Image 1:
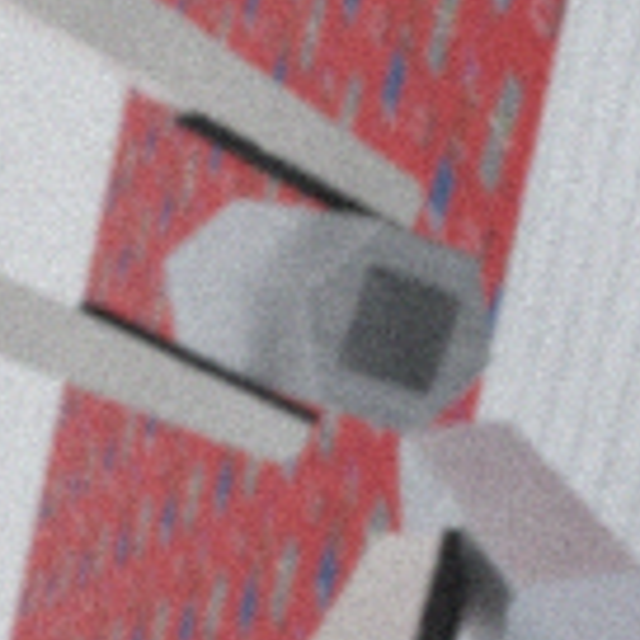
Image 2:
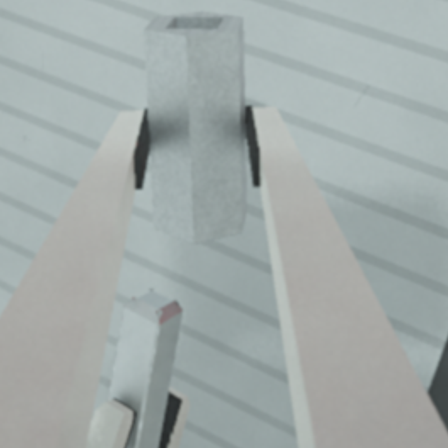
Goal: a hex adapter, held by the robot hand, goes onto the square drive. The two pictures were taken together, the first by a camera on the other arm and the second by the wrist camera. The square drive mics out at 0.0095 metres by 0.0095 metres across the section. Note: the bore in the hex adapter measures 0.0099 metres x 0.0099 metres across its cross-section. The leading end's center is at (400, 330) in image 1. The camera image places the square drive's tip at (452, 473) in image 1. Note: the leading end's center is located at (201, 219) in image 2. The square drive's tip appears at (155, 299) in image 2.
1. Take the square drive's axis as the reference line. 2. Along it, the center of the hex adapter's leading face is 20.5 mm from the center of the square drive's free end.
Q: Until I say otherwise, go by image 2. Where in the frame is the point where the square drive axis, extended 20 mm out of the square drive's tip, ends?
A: (171, 209)
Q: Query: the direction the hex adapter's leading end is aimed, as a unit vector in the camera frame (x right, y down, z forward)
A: [0.03, 0.97, 0.23]
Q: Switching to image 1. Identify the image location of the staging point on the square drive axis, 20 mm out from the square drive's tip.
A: (402, 409)
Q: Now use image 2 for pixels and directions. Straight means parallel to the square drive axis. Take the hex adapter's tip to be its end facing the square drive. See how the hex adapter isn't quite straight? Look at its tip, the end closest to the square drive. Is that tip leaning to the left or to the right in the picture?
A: Right
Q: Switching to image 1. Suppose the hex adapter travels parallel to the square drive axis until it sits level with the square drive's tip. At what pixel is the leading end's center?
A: (451, 388)
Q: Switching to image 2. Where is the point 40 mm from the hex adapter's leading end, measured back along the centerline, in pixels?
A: (195, 26)
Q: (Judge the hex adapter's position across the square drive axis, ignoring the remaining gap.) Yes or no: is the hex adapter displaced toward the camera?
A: Yes
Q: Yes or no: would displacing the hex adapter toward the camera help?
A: No
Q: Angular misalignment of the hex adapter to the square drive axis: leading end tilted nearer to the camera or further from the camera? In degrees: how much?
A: further, 6.9°
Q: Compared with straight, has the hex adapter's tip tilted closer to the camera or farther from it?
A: Farther from the camera.
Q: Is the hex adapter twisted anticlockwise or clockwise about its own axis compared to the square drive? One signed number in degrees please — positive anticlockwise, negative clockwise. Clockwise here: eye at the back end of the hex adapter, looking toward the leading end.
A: 25.0
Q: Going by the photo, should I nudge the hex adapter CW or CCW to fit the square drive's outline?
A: Nudge it 25.0° CW.
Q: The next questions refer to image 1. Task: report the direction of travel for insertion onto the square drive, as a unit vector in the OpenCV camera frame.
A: [0.31, 0.23, -0.92]
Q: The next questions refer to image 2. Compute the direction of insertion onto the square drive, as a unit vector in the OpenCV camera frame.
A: [-0.17, 0.98, 0.13]
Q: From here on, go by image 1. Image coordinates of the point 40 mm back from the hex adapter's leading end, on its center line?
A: (253, 292)
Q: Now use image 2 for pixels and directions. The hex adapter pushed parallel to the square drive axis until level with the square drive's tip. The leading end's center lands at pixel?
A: (184, 313)
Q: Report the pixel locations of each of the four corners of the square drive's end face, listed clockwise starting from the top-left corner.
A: (129, 297), (151, 286), (180, 301), (159, 313)
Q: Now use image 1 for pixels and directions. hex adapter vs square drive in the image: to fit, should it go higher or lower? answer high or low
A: low
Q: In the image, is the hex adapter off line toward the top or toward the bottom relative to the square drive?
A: Toward the top
